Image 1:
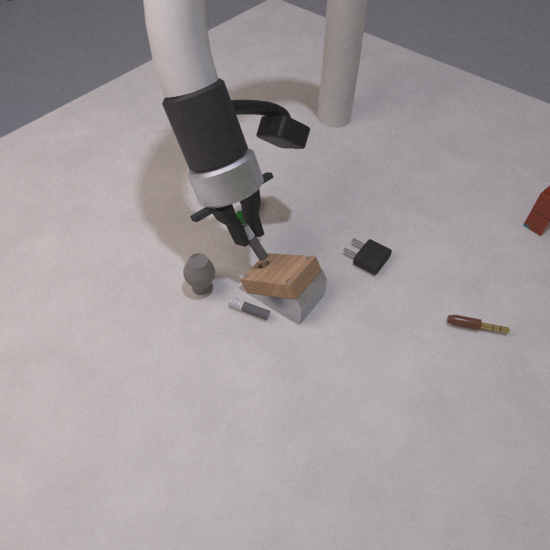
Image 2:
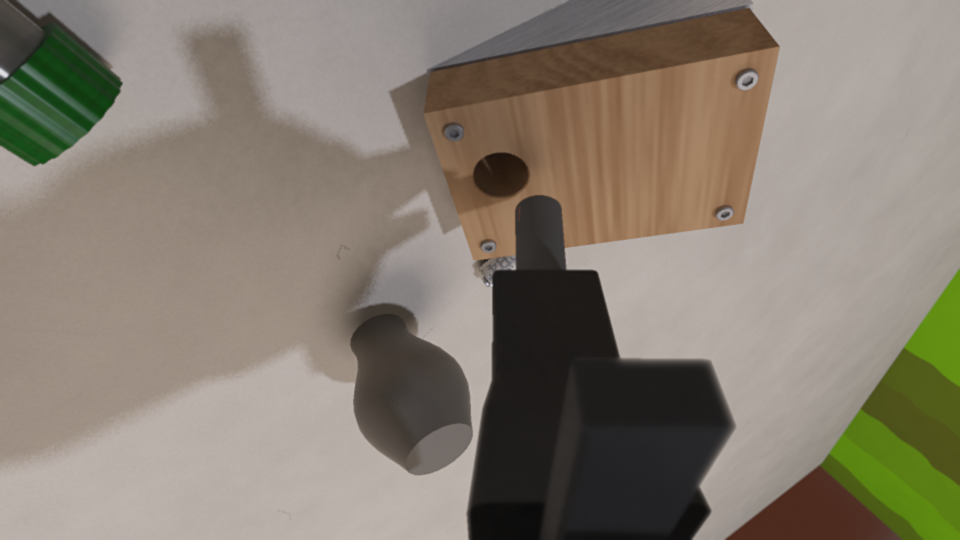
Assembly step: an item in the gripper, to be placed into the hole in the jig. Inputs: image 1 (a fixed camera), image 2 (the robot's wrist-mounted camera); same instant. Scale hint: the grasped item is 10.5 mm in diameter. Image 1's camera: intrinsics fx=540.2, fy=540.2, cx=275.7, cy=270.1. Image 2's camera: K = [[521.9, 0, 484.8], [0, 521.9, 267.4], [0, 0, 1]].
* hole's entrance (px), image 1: (263, 264)
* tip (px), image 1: (263, 257)
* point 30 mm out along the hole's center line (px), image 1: (252, 241)
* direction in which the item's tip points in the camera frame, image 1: [0.47, 0.72, 0.51]
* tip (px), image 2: (538, 209)
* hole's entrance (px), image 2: (500, 176)
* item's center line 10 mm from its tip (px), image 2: (539, 244)
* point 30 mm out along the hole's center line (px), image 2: (501, 269)
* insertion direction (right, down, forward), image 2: [0.01, -0.74, 0.67]
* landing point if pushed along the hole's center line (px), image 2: (535, 178)
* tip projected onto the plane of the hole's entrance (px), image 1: (267, 266)
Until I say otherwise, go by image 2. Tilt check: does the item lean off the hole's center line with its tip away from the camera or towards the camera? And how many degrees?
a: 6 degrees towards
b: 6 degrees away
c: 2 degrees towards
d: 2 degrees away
a
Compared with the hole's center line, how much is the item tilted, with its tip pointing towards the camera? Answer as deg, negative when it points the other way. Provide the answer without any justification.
6
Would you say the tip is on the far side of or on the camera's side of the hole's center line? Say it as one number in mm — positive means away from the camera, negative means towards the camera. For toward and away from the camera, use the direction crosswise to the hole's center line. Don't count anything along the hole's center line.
1
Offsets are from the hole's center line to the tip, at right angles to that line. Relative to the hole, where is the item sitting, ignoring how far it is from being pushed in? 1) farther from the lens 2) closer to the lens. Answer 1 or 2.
1
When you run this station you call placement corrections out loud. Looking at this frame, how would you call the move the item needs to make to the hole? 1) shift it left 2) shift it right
1
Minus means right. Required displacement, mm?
8 mm
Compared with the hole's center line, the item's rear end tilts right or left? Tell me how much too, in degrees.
left, 1 degree
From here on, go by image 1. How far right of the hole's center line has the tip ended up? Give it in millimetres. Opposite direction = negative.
3
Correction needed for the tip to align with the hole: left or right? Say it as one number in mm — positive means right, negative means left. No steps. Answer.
-3
